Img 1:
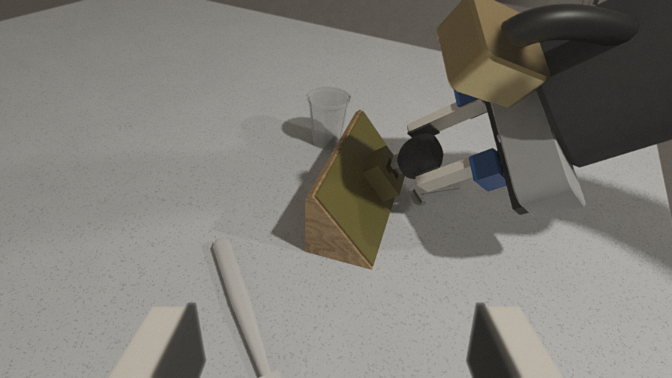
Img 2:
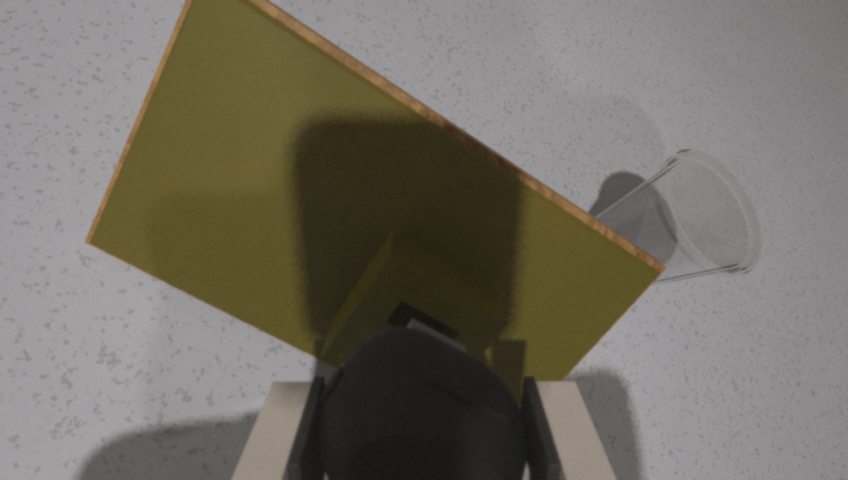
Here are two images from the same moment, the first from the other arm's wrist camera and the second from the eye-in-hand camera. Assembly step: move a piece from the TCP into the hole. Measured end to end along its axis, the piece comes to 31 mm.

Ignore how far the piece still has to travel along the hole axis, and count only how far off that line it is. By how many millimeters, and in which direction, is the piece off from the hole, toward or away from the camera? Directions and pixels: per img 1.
1.8 mm away from the camera
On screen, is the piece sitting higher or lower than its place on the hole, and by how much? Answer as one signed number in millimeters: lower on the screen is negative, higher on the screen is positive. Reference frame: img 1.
+1.2 mm
